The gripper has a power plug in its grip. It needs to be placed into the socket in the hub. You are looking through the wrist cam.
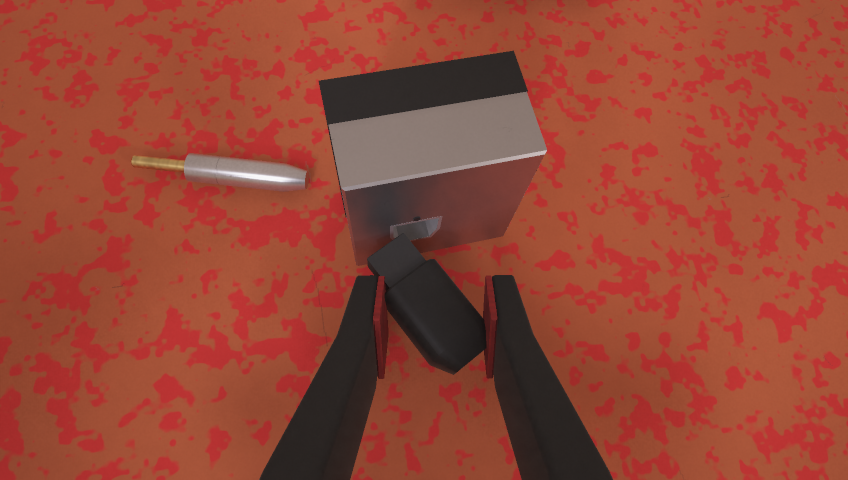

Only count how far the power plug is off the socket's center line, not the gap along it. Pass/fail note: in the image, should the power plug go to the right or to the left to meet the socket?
To the right
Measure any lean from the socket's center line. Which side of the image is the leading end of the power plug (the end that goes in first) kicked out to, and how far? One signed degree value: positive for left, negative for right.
25°
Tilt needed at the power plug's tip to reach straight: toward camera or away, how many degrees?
Away, 4°
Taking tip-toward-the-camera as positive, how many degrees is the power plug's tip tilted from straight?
4 degrees
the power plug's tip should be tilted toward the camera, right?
no
